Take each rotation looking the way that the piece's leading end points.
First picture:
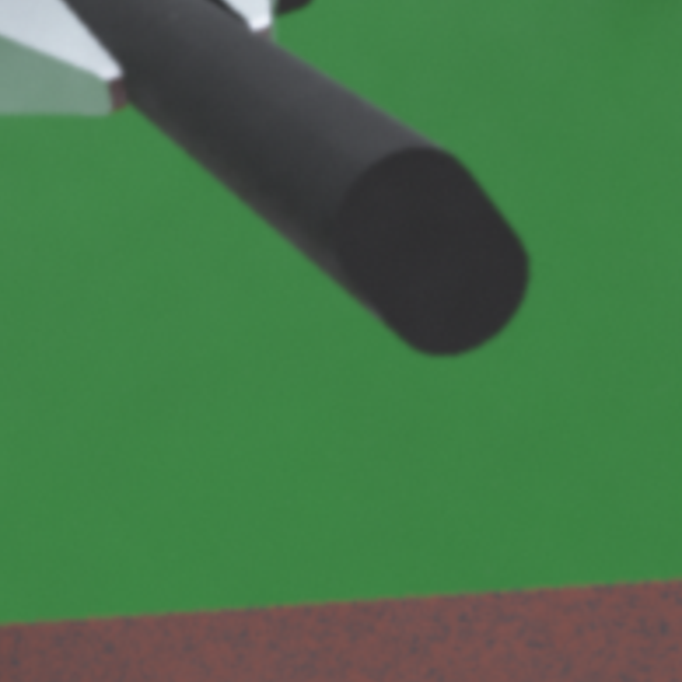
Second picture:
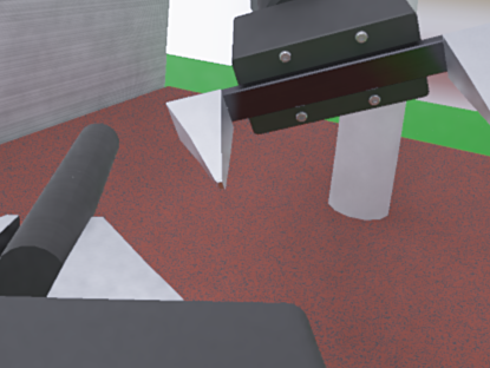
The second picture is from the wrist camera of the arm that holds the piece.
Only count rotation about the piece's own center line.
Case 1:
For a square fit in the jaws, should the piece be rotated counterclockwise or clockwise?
Counterclockwise
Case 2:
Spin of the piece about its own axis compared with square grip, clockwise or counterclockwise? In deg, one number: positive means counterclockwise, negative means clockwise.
-26.0
